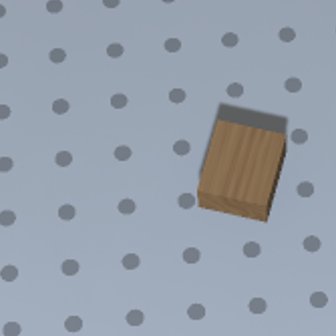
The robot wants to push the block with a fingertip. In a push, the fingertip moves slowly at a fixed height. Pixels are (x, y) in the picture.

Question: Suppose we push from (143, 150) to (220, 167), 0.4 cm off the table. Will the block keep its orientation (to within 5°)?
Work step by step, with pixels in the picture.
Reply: In the picture, it goes mostly right.
The center of mass is at (242, 171).
The push's line passes through the center of mass.
Pushing right, through the center of mass, slides it with almost no turn.
Answer: Yes.
